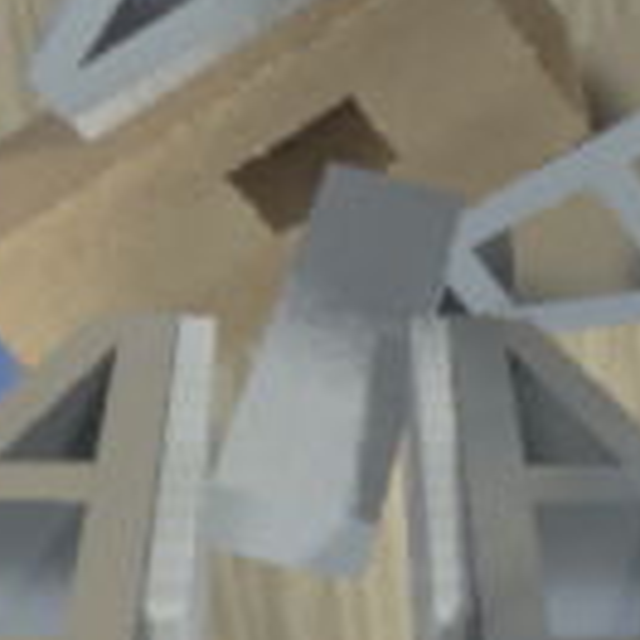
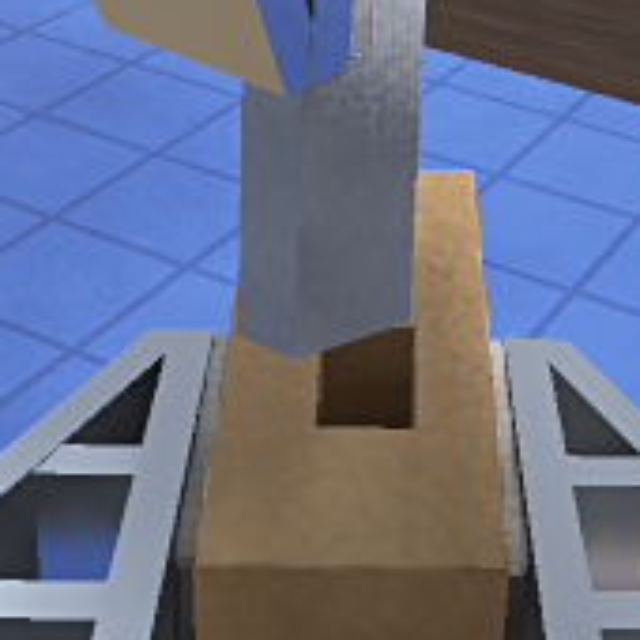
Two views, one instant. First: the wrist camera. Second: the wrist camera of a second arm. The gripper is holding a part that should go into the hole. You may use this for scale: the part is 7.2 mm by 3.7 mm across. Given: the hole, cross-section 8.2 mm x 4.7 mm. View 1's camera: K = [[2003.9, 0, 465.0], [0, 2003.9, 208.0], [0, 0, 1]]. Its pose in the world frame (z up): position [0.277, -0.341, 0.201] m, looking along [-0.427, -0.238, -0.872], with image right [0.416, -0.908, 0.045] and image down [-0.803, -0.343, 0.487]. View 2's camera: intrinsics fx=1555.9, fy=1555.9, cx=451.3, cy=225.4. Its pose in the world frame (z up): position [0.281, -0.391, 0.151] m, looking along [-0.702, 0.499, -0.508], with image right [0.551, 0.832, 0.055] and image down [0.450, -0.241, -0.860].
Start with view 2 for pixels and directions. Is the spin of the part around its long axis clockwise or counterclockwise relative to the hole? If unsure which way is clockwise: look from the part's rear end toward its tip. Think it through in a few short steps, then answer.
Across its tip, its midline runs from [265, 347] to [380, 310]
Matched to the hole, that would run from [322, 358] to [327, 301]
So it's rolled about 45° clockwise
Answer: clockwise
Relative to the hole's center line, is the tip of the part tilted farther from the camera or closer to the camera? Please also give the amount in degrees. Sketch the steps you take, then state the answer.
If it were straight, the part would be seen about 54° from end-on
It's seen about 69° from end-on
Its rear end leans 69 - 54 = 15° farther from the camera, so its tip points closer to the camera
Answer: closer, 15°
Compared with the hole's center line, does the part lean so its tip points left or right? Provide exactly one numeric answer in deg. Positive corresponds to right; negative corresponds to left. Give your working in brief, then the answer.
Tip at [325, 328]
10 mm back along its center line: [332, 112]
If it were straight, that would be at [328, 133]
The difference has a component of 3.0 px right
At about 23.61 px/mm, that's 3.0 / 23.61 = 0.1 mm
Its rear end leans asin(0.1 / 10) = 1° that way, so its tip points left
Answer: -1
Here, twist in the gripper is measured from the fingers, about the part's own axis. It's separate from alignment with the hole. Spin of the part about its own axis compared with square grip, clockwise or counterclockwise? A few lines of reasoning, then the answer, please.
Across its tip, its midline runs from [265, 347] to [380, 310]
Square in the fingers, that would run from [272, 350] to [373, 308]
So it's rolled about 7° clockwise
Answer: clockwise
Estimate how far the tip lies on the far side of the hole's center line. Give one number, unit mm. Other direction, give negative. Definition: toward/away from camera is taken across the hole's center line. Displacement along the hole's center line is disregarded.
-3.5
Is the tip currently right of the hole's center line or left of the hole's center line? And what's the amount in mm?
left, 2.0 mm
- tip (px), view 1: [391, 206]
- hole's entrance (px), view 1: [314, 168]
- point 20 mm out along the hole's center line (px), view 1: [311, 373]
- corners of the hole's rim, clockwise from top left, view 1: [226, 175], [351, 96], [401, 160], [279, 238]
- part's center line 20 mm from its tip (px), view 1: [306, 474]
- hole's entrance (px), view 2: [367, 372]
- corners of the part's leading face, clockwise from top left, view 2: [237, 335], [352, 300], [409, 321], [294, 359]
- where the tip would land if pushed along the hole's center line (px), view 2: [323, 416]
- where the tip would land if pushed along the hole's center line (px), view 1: [389, 161]
